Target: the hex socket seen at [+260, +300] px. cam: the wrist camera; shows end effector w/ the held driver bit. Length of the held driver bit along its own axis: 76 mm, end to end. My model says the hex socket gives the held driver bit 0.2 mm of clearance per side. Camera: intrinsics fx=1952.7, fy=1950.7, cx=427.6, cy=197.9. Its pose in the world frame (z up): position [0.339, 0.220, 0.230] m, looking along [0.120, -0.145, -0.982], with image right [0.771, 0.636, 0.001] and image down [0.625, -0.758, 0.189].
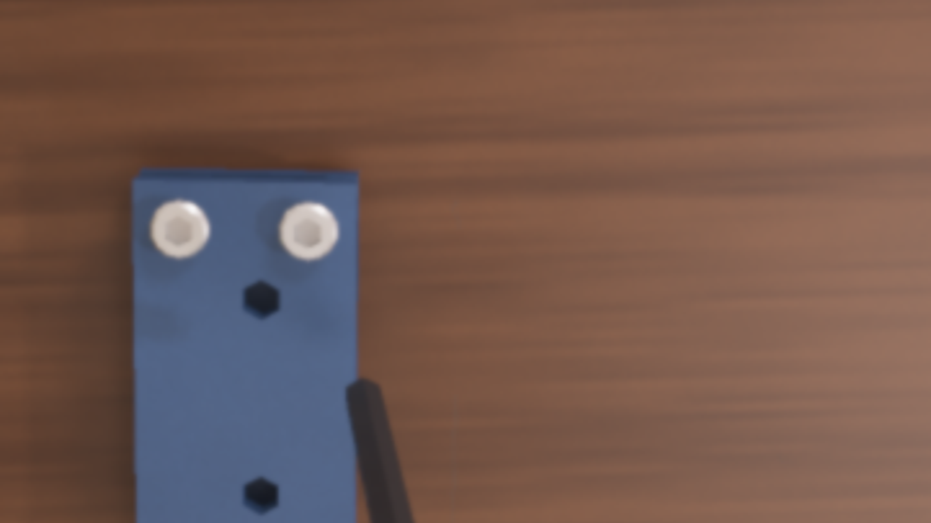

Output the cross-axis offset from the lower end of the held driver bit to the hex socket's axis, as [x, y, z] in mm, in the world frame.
[-14.2, -2.1, 0.0]
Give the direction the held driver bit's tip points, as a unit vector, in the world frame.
[-0.14, -0.01, -0.99]
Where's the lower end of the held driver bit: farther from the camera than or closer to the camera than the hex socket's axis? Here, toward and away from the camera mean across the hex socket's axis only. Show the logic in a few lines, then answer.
Tip at [362, 394], hex socket at [260, 300]
Gap along the axis ≈ 13.4 mm
Pushed straight in, it lands at [366, 361]
Its miss has a component of 37.4 px farther from the camera
Scale that way ≈ 8.26 px/mm
Offset = 37.4 / 8.26 = 4.5 mm
Answer: Farther
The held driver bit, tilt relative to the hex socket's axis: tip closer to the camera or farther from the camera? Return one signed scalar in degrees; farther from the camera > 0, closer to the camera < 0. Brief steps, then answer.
Tip at [362, 394]
30 mm back along its center line: [388, 509]
If it were straight, that would be at [352, 484]
The difference has a component of 17.8 px farther from the camera
At about 9.95 px/mm, that's 17.8 / 9.95 = 1.8 mm
Its back end leans asin(1.8 / 30) = 3° that way, so its tip points closer to the camera
Answer: -3
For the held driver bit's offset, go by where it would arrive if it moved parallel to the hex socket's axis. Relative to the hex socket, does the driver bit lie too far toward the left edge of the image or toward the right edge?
It lies too far toward the right edge.
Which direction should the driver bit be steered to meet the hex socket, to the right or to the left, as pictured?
It should be steered to the left.
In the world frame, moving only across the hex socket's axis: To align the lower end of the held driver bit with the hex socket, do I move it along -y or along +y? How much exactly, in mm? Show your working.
Move right ≈ -13.6 mm, along [0.89, 0.45, 0.00]
Move farther from the camera ≈ -4.5 mm, along [0.45, -0.89, 0.00]
y: -13.6 × 0.45 + -4.5 × -0.89 = -2.1 mm
Answer: -y, 2.1 mm
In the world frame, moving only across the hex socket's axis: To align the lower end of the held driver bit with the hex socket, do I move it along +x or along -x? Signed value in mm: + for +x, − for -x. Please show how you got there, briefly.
Move right ≈ -13.6 mm, along [0.89, 0.45, 0.00]
Move farther from the camera ≈ -4.5 mm, along [0.45, -0.89, 0.00]
x: -13.6 × 0.89 + -4.5 × 0.45 = -14.1 mm
Answer: -14.1
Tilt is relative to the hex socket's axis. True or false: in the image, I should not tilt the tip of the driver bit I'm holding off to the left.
True
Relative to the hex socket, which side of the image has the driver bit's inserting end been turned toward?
Left
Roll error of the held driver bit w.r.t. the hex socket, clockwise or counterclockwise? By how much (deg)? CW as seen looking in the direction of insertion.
Counterclockwise, 3 degrees
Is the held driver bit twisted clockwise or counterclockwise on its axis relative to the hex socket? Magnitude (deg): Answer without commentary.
Counterclockwise, 3 degrees
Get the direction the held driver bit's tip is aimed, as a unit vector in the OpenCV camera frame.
[-0.11, -0.27, 0.96]
